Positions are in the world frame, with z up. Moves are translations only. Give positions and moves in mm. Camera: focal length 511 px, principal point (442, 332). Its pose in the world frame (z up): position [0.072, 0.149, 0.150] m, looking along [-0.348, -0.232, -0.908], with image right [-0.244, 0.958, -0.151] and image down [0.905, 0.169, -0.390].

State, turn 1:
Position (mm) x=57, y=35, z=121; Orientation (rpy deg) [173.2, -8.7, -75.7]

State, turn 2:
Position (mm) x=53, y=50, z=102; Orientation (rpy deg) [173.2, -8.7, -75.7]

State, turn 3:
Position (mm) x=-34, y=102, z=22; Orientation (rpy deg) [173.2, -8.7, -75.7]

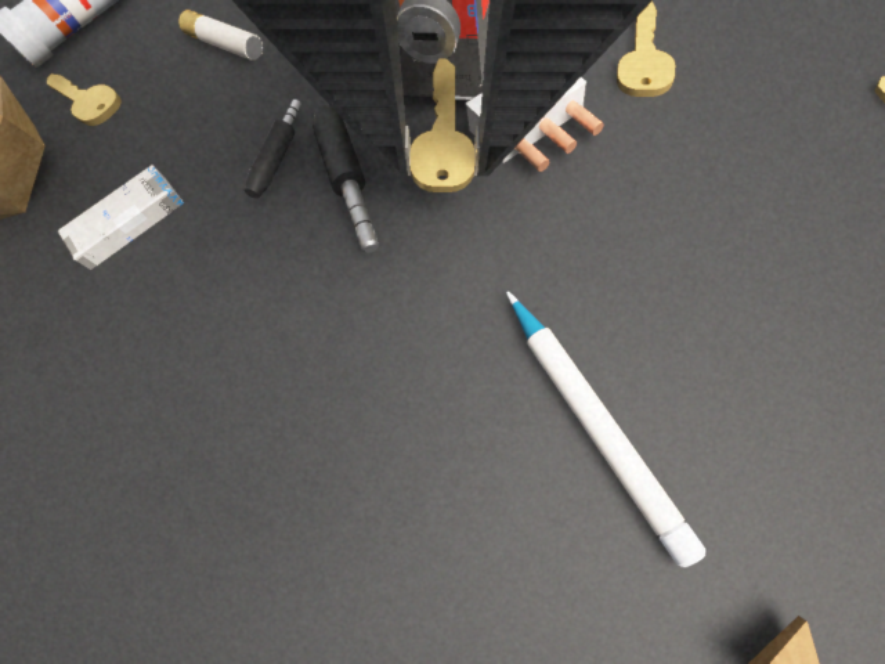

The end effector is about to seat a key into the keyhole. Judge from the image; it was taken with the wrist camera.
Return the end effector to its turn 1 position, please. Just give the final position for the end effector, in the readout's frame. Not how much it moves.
x=57, y=35, z=121
